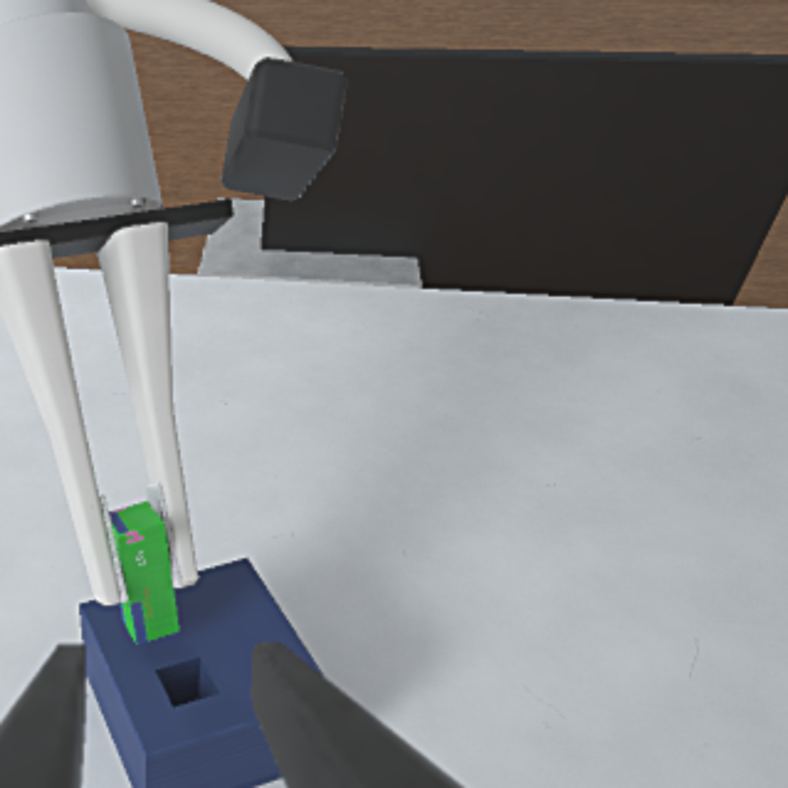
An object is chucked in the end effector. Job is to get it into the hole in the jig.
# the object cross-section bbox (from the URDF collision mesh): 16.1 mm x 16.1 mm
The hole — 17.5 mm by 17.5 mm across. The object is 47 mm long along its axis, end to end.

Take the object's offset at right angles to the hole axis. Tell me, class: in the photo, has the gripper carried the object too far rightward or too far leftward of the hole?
It has carried it too far leftward.

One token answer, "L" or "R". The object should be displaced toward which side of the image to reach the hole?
R

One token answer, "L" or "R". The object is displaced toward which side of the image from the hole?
L

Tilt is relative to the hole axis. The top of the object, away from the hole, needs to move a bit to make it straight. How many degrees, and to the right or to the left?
7° to the right

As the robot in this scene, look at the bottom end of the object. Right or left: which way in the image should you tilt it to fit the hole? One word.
left

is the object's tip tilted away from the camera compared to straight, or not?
no

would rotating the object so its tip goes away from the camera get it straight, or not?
yes

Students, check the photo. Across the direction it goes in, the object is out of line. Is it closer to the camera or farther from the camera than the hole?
Farther
